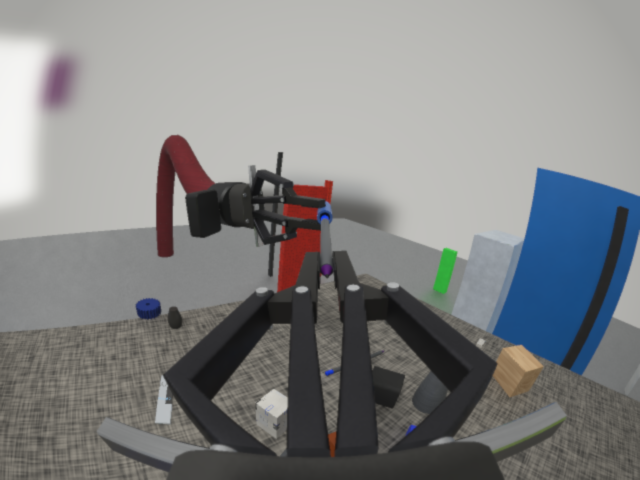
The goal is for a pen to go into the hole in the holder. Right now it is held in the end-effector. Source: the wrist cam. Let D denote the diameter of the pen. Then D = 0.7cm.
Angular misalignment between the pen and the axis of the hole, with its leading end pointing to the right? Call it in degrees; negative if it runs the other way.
0
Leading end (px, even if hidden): [324, 219]

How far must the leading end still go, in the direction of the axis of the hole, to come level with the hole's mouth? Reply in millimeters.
Hard to tell from nearly end-on: roughly 0 to 10 mm. A side view would help.
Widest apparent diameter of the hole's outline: 11 px
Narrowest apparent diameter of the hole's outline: 10 px

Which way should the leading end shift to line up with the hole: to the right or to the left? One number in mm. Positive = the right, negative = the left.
0.0
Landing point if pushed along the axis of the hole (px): [324, 217]
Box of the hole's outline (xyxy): [319, 212, 330, 222]

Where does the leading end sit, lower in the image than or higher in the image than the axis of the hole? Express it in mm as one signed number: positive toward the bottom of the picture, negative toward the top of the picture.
0.0
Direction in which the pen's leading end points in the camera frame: [0.01, -0.30, 0.96]
